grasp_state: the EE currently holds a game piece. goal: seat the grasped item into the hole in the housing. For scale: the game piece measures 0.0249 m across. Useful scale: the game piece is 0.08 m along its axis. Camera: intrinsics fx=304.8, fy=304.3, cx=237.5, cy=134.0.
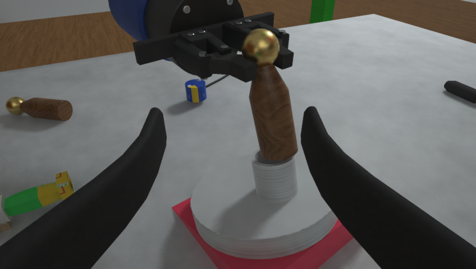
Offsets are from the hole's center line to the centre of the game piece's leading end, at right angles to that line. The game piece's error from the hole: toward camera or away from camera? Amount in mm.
Toward camera, 4 mm.

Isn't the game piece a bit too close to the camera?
Yes

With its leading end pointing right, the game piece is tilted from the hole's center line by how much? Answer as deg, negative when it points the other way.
+3

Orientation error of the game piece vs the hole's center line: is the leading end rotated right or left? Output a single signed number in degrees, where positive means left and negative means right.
-3
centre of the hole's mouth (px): (272, 154)
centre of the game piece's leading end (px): (279, 152)
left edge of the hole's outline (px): (254, 157)
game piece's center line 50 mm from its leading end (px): (266, 79)
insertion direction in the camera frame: [0.17, 0.90, 0.40]
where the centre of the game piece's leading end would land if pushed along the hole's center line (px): (280, 157)
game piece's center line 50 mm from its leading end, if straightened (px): (270, 79)
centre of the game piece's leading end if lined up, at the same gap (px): (271, 150)
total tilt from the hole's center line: 3°
